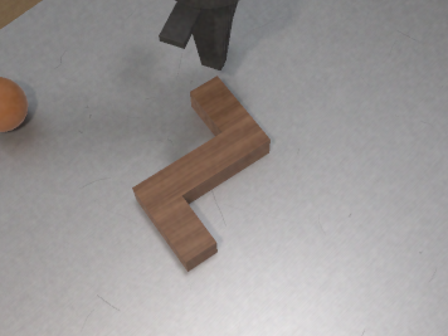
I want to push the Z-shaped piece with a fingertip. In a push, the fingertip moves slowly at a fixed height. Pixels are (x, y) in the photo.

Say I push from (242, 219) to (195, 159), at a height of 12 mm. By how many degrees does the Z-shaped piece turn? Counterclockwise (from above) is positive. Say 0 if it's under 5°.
0
